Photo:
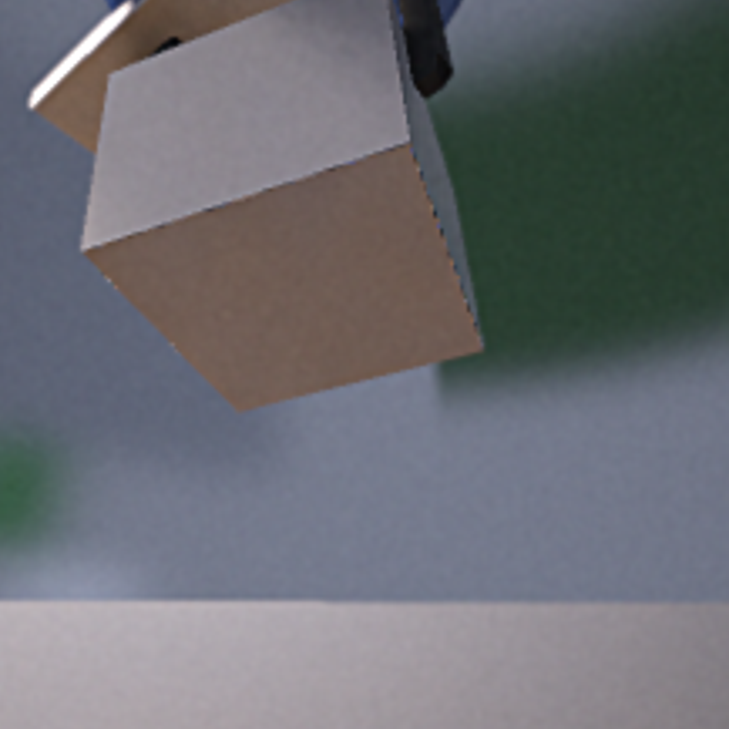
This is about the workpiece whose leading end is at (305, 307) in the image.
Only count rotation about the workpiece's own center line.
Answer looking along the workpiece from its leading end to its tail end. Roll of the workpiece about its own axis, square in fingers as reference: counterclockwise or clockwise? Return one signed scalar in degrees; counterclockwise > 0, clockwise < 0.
-18
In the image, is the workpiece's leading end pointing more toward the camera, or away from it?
toward
